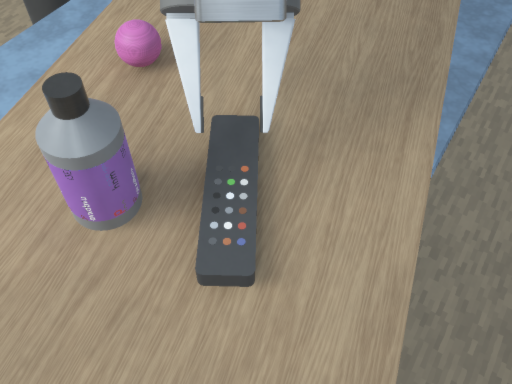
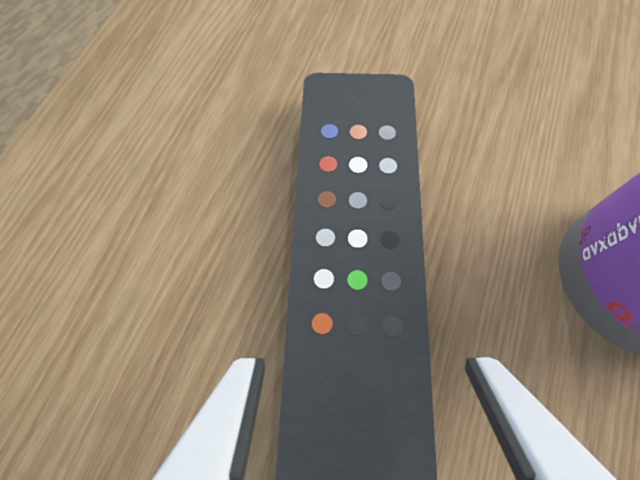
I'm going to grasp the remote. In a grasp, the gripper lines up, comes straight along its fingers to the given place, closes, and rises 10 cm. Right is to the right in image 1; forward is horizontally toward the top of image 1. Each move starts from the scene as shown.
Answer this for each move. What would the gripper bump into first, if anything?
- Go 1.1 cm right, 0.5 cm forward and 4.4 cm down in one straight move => The remote
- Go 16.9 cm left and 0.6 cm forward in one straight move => Nothing
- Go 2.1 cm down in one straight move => Nothing
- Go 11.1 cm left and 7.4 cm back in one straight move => The bottle
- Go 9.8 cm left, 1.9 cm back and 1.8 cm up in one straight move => The bottle
